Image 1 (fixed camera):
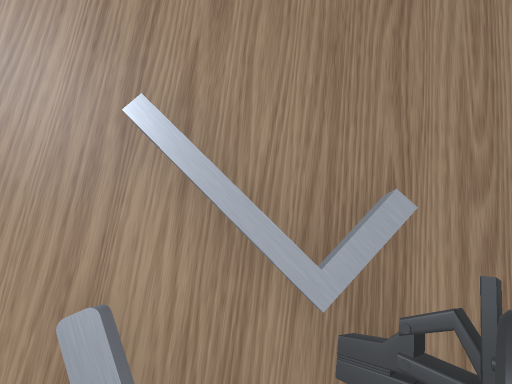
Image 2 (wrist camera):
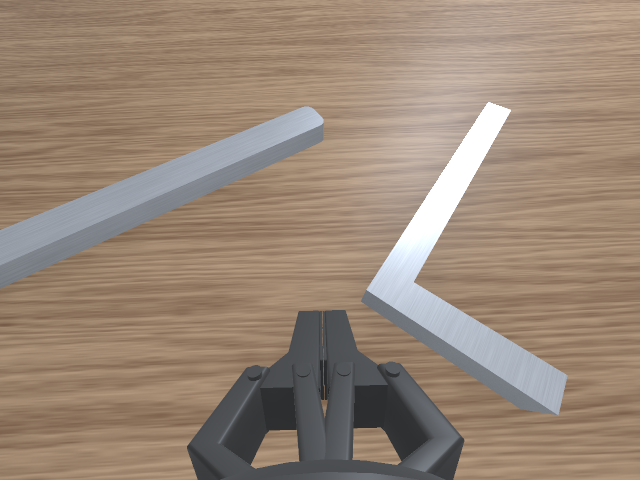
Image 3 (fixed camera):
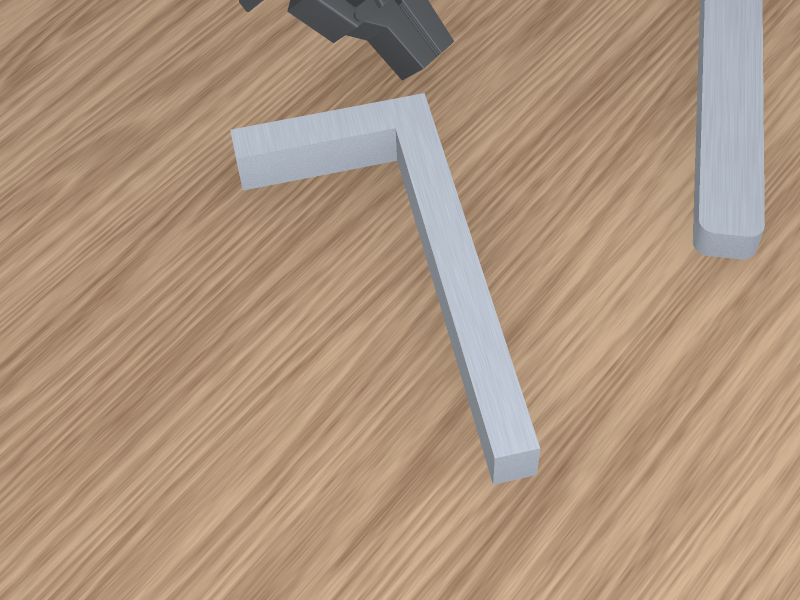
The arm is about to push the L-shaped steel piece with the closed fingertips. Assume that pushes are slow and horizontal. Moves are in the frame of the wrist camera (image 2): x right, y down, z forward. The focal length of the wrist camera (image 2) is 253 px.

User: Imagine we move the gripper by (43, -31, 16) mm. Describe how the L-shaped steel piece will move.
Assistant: It slides along with almost no turn.
